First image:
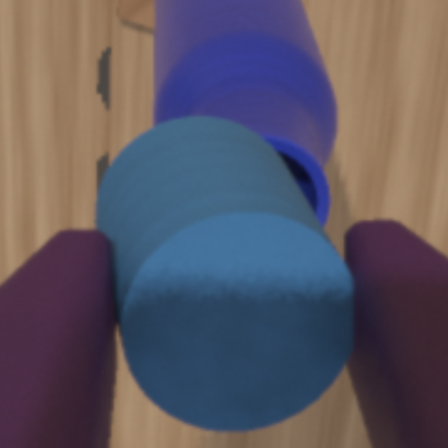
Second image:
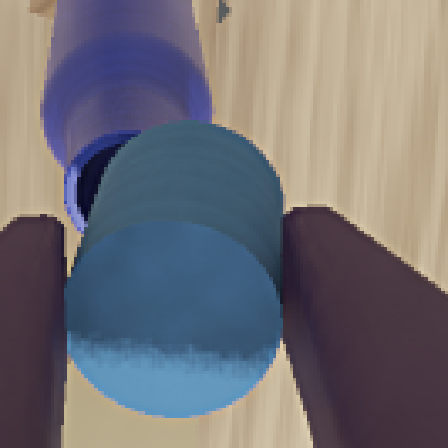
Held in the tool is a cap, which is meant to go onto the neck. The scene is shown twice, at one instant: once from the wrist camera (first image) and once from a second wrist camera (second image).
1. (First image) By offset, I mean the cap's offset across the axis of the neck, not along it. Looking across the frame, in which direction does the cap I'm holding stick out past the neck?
To the left.
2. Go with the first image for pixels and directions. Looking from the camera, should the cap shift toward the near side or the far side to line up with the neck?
Far side
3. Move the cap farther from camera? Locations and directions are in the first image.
Yes
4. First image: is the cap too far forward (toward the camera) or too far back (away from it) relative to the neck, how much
too far forward, 1 mm
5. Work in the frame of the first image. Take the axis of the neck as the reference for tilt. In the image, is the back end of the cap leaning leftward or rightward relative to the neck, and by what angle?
Rightward, 6.8°
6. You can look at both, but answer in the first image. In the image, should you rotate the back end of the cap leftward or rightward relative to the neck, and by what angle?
Leftward, 6.8°
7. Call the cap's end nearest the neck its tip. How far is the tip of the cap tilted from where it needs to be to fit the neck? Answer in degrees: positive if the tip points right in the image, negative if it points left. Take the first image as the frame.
-6.8°
